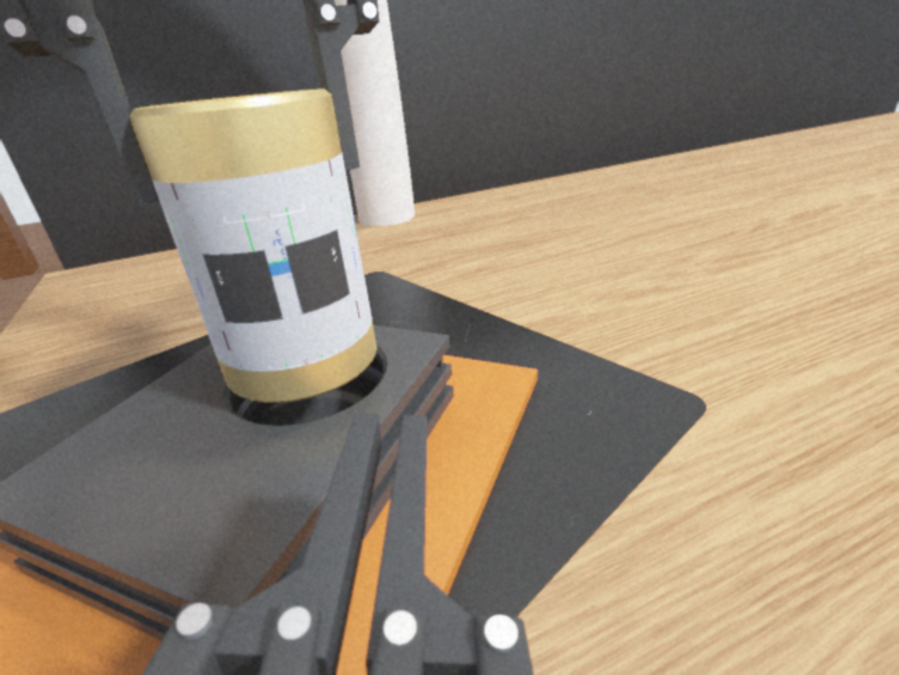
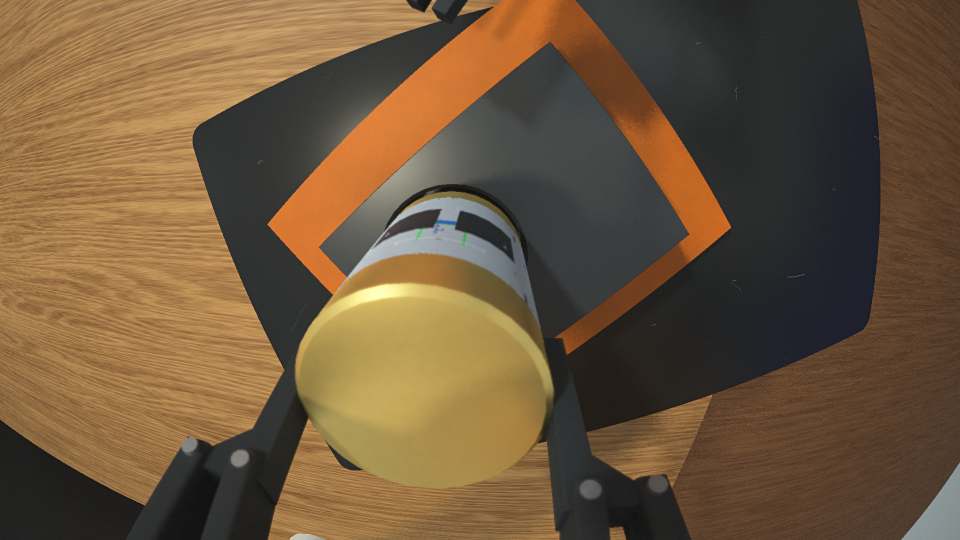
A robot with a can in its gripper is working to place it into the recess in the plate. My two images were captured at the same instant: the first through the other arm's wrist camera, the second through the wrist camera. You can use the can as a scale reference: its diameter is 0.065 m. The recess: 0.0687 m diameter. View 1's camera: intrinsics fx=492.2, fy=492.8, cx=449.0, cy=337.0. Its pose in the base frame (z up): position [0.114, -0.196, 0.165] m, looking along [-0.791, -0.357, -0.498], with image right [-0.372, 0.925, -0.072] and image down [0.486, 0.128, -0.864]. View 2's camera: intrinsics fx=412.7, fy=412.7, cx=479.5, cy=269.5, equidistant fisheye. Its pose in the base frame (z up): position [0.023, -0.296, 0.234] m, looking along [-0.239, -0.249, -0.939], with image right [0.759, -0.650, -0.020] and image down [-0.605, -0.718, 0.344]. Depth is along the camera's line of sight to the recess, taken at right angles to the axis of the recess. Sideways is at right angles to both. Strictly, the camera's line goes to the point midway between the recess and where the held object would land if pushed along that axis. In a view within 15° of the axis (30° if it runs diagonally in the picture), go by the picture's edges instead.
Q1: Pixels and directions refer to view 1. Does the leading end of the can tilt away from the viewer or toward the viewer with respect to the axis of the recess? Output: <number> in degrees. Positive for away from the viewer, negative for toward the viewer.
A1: -1
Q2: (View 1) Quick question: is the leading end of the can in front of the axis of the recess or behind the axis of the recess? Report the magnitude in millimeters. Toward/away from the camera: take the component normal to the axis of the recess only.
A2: 2 mm in front
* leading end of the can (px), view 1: [303, 361]
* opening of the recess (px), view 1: [307, 373]
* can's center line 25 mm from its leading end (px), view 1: [290, 310]
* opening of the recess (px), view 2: [453, 258]
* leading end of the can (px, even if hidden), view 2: [452, 259]
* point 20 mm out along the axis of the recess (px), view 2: [449, 272]
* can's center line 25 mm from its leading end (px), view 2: [447, 280]
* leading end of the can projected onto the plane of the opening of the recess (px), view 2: [454, 254]
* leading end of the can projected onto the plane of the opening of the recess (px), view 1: [307, 375]
